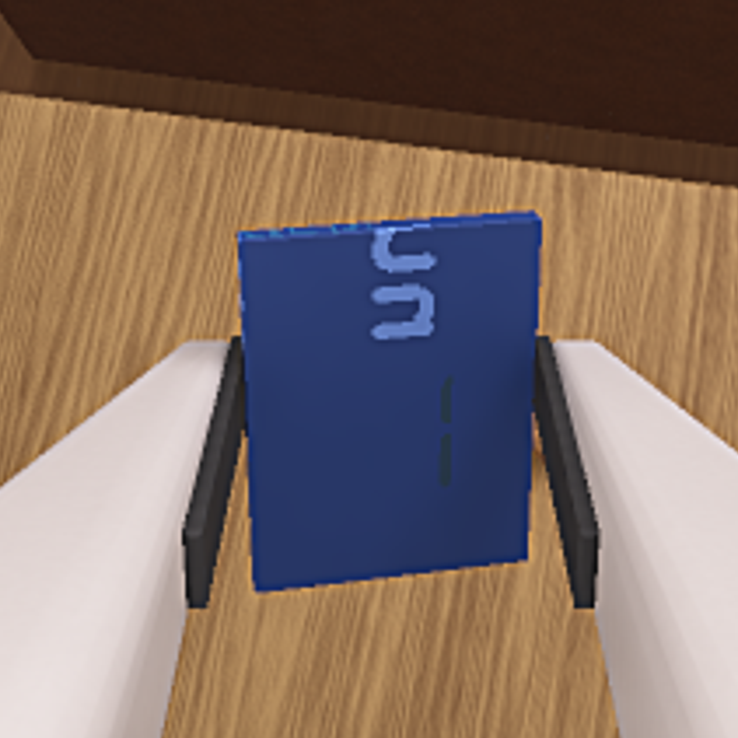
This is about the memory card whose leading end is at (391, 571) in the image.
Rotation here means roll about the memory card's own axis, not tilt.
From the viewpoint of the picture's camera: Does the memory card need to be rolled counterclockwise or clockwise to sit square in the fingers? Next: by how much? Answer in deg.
clockwise, 12 degrees
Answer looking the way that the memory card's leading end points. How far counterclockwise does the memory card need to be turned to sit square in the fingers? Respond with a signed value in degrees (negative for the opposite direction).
-12
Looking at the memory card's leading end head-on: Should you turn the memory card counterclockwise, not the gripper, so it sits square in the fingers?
yes
